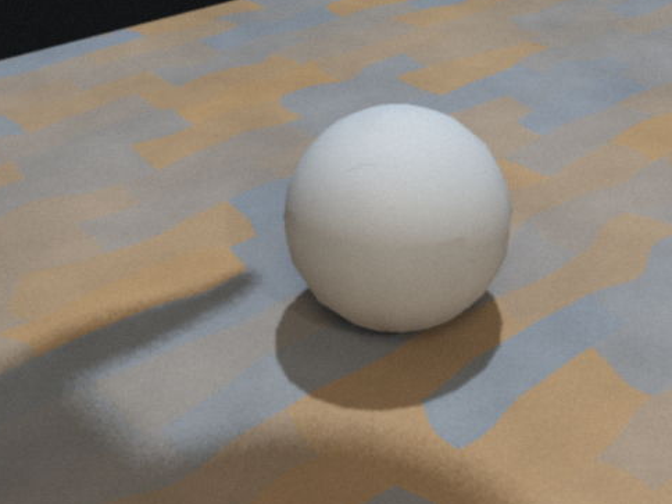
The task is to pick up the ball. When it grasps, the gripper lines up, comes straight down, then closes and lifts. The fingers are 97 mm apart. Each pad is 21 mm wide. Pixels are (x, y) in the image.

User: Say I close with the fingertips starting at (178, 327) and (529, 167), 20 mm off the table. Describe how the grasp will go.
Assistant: It's held firmly, and lifts cleanly.
